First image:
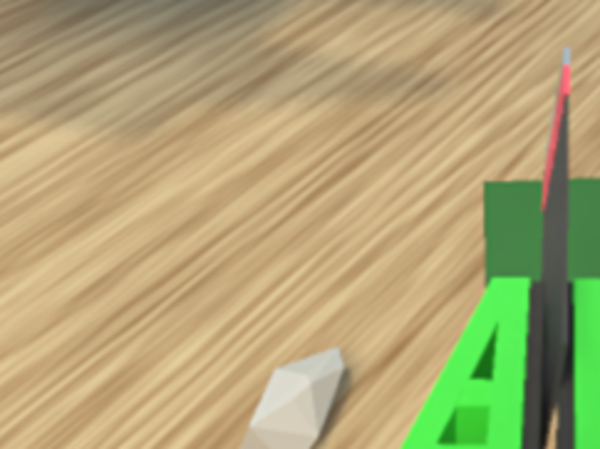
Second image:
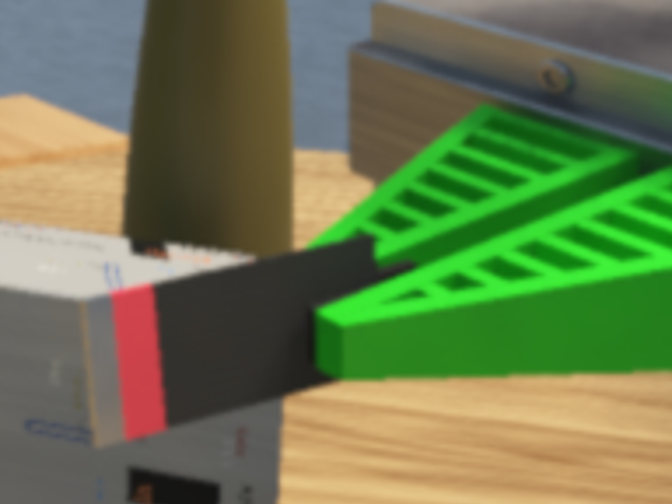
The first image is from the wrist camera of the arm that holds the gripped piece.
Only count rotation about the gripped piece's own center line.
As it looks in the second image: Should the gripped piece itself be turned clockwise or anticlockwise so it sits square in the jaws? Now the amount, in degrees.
8 deg clockwise

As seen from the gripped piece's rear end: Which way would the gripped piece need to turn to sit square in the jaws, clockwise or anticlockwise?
anticlockwise
